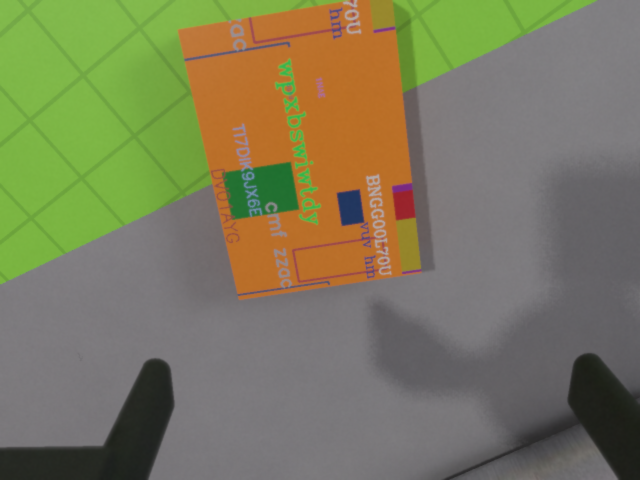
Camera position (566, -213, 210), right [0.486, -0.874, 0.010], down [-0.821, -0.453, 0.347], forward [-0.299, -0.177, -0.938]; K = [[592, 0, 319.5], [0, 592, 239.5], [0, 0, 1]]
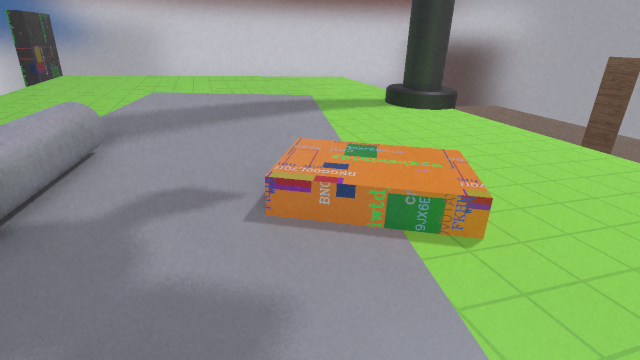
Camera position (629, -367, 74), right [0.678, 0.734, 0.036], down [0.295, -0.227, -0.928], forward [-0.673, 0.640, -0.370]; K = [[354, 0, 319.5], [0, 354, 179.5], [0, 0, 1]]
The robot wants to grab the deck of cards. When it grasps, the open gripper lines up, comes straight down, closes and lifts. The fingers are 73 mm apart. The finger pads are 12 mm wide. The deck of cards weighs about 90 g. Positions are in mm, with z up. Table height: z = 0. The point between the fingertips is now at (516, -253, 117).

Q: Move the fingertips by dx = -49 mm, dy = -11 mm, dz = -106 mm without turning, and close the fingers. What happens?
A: The fingers miss it, and close on air.

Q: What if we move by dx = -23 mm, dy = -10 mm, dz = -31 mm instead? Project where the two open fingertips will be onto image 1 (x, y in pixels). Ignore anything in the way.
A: (201, 398) and (493, 394)

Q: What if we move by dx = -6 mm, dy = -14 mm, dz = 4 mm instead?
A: (225, 452) and (619, 447)
